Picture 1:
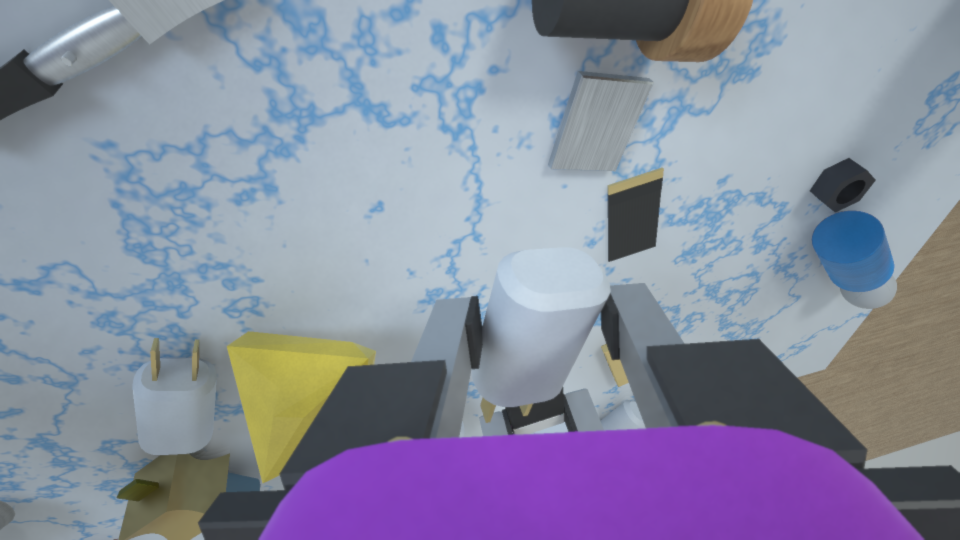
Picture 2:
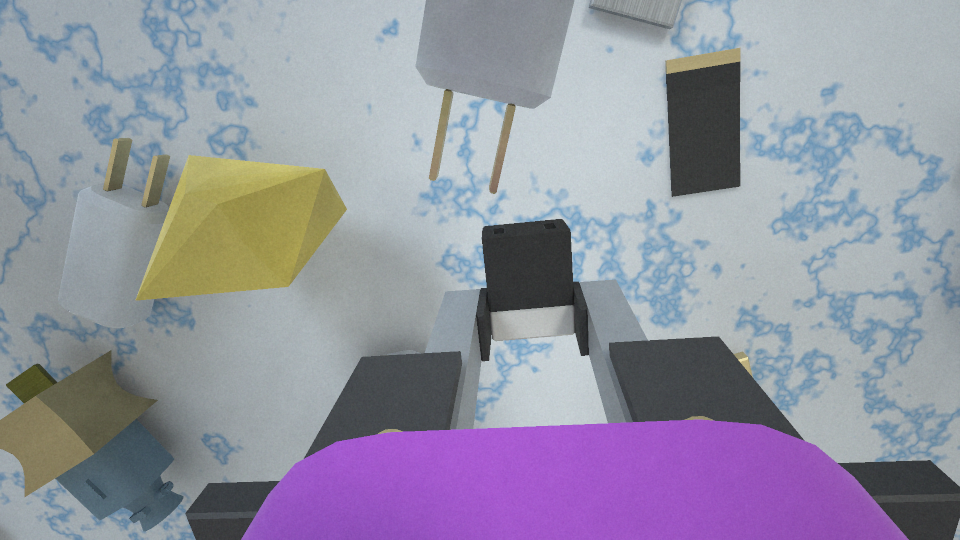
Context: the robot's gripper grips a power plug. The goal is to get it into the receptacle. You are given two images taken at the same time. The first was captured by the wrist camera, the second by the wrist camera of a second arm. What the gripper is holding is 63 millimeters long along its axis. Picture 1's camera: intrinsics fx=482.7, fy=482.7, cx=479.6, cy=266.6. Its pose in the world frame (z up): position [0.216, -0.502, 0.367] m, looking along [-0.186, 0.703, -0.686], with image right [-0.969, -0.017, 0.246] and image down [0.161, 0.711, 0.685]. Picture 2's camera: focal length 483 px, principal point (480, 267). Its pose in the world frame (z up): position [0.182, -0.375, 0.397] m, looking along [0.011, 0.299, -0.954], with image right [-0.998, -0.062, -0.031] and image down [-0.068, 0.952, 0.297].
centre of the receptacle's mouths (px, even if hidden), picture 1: (530, 382)
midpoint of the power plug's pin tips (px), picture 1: (503, 410)
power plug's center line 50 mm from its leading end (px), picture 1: (543, 307)
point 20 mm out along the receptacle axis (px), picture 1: (525, 351)
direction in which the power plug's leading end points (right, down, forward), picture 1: [-0.16, 0.72, 0.67]
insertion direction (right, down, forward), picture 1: [0.14, 0.68, 0.72]
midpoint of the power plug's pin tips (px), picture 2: (462, 185)
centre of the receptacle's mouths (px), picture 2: (524, 227)
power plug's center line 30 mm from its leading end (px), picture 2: (493, 32)
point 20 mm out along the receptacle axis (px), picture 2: (517, 144)
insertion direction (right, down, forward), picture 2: [0.10, 0.95, 0.29]
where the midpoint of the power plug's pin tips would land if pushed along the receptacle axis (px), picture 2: (469, 247)
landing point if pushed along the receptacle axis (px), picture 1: (508, 429)
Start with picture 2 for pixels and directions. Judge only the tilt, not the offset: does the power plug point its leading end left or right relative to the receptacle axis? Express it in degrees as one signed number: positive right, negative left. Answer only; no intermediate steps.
-18
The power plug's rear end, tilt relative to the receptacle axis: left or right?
right
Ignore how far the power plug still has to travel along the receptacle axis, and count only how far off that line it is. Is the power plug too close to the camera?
Yes.
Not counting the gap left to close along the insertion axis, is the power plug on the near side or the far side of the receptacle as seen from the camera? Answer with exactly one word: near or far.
near
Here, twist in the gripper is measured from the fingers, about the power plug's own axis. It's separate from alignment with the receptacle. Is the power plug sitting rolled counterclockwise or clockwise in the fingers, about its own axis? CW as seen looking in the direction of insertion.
counterclockwise
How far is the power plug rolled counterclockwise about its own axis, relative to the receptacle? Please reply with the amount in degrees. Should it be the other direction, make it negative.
1
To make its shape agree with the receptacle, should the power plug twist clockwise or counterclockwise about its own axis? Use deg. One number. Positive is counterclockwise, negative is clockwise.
-1
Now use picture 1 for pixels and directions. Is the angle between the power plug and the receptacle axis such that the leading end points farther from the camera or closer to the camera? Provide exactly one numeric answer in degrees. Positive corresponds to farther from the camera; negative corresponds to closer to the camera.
-2
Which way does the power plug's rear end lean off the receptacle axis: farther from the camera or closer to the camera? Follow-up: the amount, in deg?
farther, 2°
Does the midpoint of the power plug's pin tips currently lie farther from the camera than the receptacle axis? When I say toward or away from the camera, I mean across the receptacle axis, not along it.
no
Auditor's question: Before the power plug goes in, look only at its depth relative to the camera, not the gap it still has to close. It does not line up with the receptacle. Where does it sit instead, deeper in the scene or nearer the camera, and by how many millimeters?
Nearer the camera, 16.4 mm
